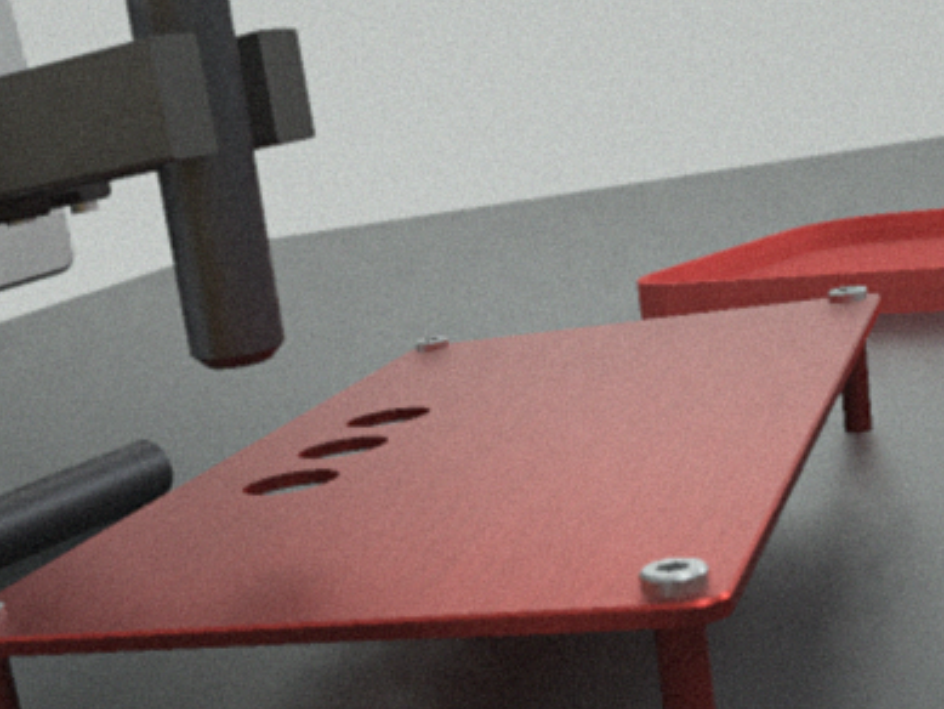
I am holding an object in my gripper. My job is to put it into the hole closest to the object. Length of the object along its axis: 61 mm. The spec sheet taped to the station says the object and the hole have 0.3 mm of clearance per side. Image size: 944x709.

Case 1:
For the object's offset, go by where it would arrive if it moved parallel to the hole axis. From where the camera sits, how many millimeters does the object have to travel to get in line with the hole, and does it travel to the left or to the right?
3.9 mm, to the right

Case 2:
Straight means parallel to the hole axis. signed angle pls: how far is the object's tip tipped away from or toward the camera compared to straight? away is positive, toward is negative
+3°

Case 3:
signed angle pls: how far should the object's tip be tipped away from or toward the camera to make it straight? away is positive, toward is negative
-3°
